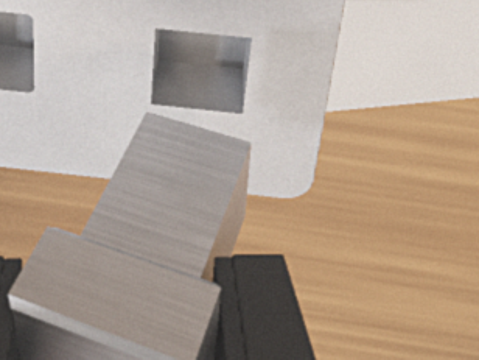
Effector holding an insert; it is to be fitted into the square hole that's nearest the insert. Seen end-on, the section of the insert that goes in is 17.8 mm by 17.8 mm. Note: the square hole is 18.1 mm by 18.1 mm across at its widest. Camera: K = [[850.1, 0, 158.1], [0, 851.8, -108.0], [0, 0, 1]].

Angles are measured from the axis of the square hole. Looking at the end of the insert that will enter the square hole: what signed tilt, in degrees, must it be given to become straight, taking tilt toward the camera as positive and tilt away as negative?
-7°
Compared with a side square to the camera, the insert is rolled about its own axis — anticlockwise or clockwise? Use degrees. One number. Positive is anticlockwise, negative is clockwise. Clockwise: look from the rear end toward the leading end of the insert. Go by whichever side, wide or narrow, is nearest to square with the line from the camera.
14
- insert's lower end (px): [197, 162]
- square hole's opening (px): [199, 72]
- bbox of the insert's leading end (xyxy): [150, 112, 248, 210]
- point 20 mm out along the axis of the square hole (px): [193, 145]
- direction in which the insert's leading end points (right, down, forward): [0.36, -0.50, 0.79]
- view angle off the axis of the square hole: 38°
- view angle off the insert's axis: 52°
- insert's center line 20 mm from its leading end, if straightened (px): [189, 261]
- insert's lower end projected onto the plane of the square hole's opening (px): [204, 72]
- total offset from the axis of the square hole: 1 mm
